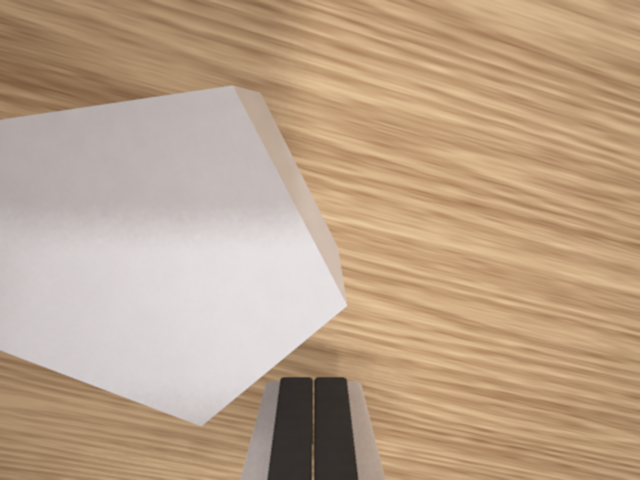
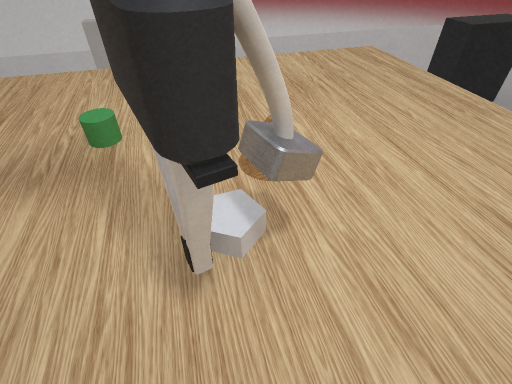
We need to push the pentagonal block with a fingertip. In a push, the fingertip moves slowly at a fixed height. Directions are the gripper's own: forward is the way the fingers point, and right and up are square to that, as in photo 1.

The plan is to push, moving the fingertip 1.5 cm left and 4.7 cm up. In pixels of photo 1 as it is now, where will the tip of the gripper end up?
(235, 212)

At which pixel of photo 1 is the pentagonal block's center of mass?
(181, 245)

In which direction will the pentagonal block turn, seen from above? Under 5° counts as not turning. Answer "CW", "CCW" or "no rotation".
CCW
